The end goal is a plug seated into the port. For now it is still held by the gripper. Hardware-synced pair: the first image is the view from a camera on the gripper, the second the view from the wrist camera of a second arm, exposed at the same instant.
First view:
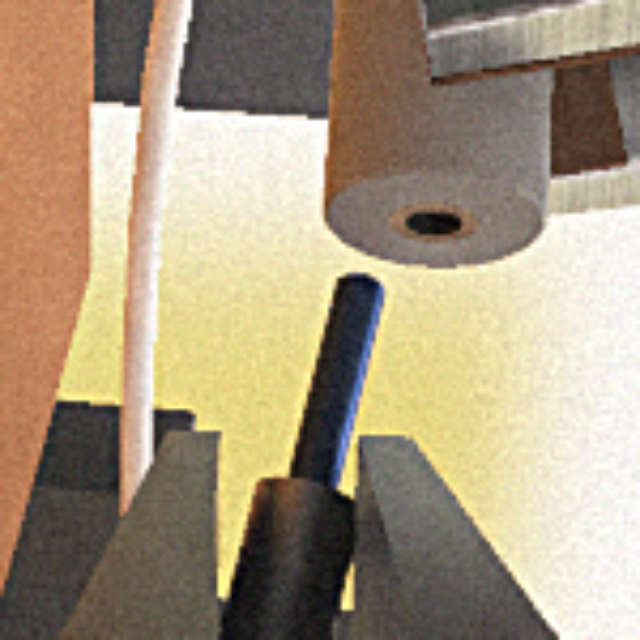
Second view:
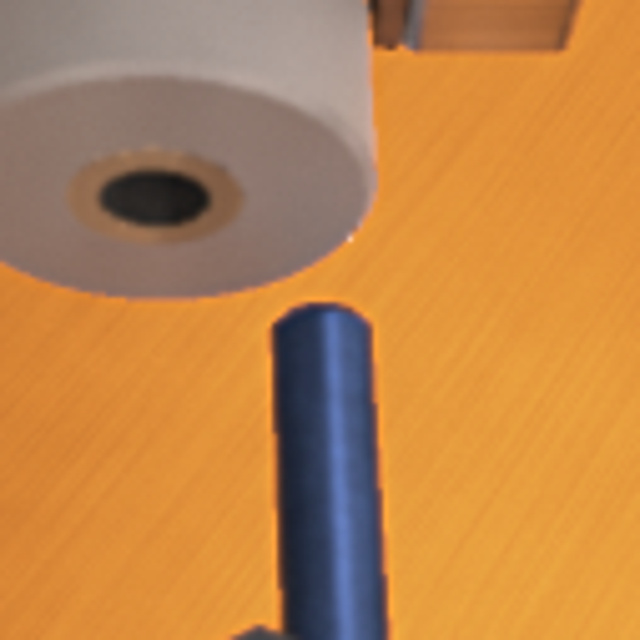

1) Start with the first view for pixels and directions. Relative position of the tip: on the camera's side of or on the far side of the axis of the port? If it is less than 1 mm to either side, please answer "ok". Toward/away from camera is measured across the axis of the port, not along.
Far side

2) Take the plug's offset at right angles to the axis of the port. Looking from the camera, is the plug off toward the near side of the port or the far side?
Far side

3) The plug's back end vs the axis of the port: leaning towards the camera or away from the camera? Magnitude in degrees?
Away, 2°

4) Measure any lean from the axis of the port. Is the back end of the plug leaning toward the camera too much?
No

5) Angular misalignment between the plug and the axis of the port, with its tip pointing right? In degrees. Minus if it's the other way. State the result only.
10
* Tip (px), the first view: (363, 279)
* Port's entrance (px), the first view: (433, 222)
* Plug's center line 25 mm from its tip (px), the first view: (287, 586)
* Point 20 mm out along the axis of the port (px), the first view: (422, 476)
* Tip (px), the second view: (320, 313)
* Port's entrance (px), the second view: (155, 198)
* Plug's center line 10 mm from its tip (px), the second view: (332, 573)
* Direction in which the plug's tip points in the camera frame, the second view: [0.00, -0.89, 0.45]
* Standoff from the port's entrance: 2 mm
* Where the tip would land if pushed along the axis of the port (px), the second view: (318, 275)
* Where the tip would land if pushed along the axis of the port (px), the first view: (364, 259)

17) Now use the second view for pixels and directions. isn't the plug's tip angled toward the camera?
yes

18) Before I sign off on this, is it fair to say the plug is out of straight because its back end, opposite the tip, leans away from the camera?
Yes
